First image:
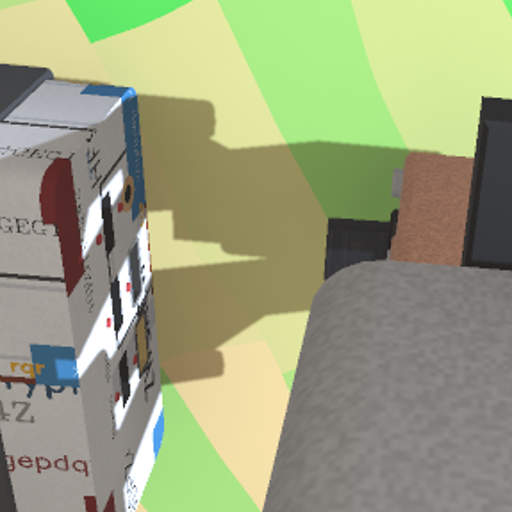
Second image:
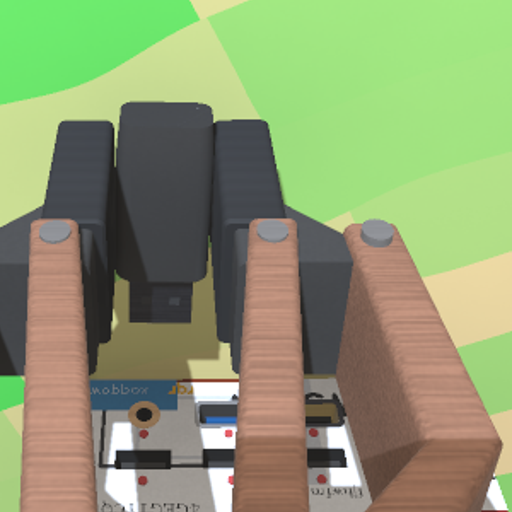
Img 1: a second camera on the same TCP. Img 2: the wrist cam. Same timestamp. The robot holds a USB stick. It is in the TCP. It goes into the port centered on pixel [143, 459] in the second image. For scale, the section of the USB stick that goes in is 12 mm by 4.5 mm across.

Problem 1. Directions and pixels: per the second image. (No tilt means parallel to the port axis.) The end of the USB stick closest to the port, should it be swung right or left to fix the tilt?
It should be swung right.
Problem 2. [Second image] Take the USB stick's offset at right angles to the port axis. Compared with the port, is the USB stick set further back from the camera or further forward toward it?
Further back
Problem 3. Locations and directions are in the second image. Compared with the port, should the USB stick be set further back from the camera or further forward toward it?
Further forward
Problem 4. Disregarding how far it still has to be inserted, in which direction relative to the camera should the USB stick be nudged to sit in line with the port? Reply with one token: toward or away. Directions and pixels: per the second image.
toward
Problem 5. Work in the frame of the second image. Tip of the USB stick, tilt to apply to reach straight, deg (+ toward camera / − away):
-5°
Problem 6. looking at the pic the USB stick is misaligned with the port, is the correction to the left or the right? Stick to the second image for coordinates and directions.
to the left
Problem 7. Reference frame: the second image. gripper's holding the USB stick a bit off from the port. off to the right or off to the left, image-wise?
to the right
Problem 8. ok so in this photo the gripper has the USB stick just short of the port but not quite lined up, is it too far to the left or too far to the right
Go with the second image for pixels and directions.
too far to the right
